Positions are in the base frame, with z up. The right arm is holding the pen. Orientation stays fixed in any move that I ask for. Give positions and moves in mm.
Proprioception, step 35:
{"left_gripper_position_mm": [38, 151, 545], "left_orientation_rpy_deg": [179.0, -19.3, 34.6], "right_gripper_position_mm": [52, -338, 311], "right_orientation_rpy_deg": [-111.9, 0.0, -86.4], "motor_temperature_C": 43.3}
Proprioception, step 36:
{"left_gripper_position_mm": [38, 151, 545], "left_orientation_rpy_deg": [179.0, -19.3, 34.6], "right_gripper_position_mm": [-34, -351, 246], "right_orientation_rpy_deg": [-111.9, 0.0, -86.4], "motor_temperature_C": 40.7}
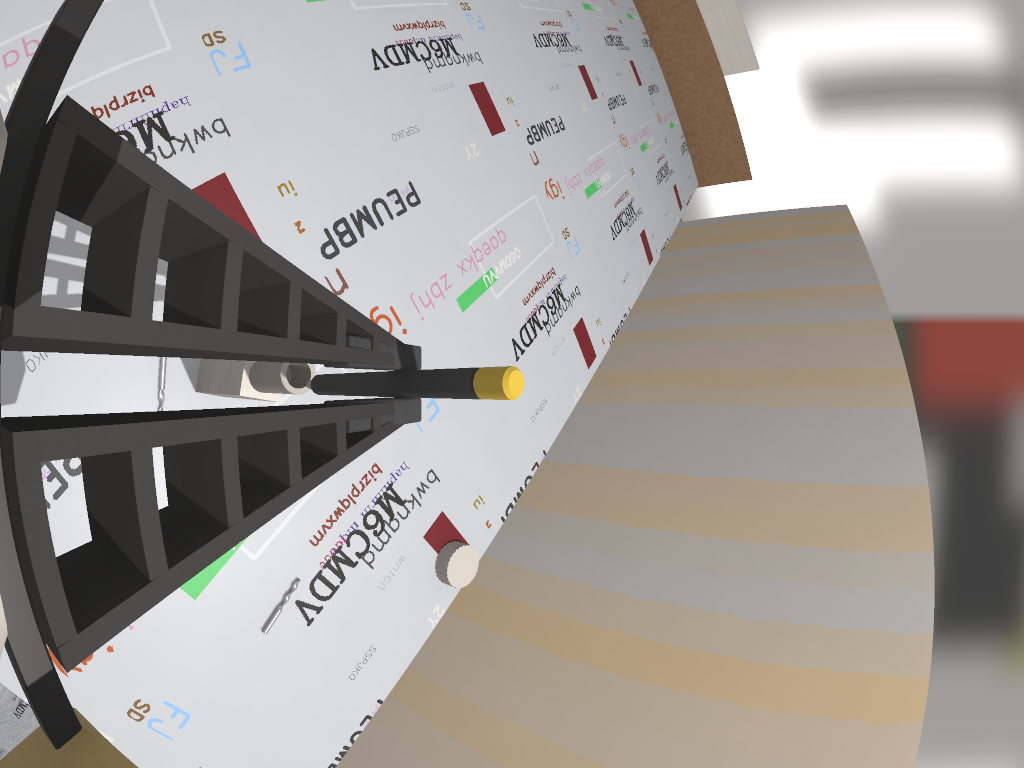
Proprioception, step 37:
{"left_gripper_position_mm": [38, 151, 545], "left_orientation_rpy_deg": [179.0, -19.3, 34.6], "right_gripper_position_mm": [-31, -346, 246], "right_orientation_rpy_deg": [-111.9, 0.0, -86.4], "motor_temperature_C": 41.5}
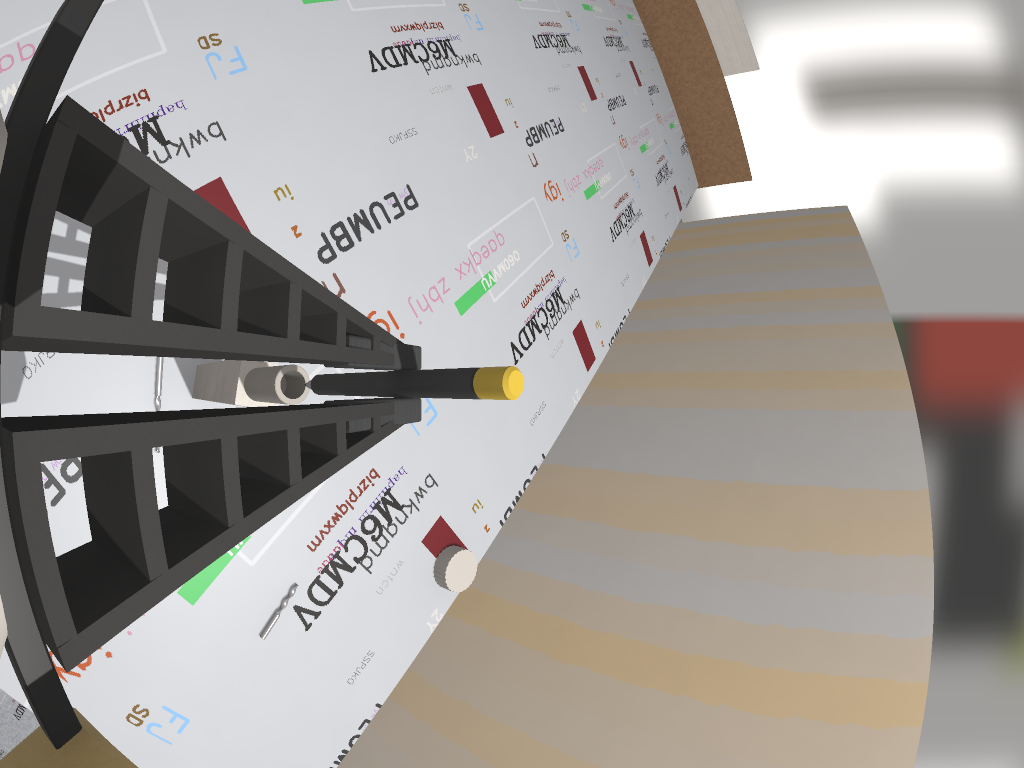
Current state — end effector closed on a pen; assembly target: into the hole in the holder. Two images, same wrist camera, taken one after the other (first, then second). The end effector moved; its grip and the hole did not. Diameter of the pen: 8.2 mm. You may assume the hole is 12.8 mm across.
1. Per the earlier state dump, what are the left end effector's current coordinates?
[38, 151, 545]

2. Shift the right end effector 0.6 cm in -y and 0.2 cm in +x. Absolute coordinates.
[-29, -352, 246]

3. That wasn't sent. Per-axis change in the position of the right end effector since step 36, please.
[3, 5, 0]
